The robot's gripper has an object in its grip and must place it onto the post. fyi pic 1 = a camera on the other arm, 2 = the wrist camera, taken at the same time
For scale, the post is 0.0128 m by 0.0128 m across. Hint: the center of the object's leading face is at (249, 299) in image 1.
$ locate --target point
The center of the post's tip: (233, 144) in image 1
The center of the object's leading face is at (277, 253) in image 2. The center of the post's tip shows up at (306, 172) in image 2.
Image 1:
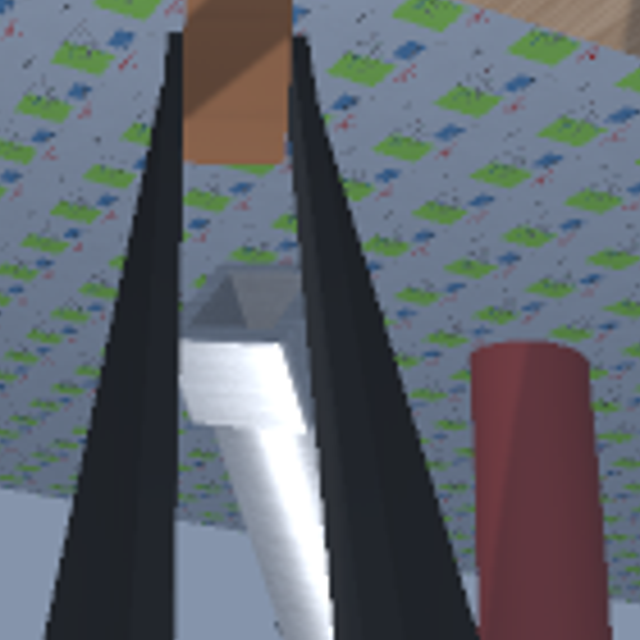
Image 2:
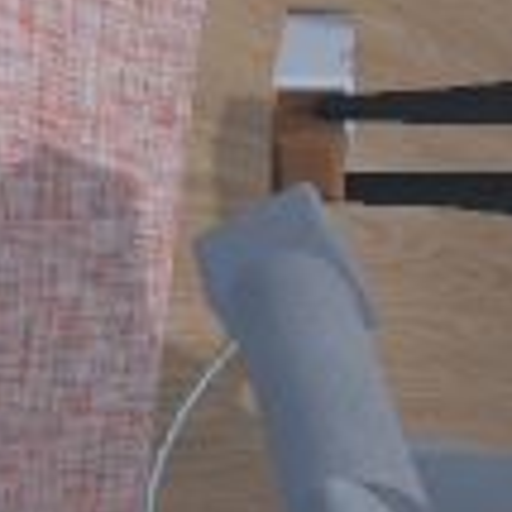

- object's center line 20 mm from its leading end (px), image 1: (287, 417)
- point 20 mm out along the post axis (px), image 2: (302, 211)
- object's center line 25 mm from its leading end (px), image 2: (309, 361)
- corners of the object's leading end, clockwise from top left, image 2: (188, 239), (307, 176), (361, 266), (248, 323)
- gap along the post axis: 30.2 mm
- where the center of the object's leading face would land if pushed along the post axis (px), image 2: (286, 189)
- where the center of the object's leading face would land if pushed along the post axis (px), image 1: (255, 128)
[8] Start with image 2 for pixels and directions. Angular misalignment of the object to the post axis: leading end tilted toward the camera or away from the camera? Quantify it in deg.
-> toward, 15.5°
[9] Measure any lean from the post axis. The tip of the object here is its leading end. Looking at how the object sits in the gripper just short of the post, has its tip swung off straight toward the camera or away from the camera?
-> Its tip has swung 15.5° toward the camera.
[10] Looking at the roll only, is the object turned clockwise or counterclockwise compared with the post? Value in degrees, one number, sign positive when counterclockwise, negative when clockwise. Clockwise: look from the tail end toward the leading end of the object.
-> 26.0
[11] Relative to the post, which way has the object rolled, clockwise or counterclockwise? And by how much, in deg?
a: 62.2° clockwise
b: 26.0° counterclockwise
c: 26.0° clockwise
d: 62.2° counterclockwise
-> b
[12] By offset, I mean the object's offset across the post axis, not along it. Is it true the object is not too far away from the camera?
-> No
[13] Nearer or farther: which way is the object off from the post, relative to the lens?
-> Farther
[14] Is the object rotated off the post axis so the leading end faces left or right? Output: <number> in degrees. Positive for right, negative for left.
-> -15.6
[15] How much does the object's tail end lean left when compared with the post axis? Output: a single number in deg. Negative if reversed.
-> -15.6
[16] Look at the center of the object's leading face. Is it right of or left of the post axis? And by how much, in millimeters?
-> left, 3.1 mm
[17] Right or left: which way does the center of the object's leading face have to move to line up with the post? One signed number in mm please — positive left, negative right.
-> -3.1
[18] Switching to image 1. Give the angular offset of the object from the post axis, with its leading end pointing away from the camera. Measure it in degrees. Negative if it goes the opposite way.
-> 13.1
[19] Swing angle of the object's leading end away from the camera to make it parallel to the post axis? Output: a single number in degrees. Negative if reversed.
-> -13.1
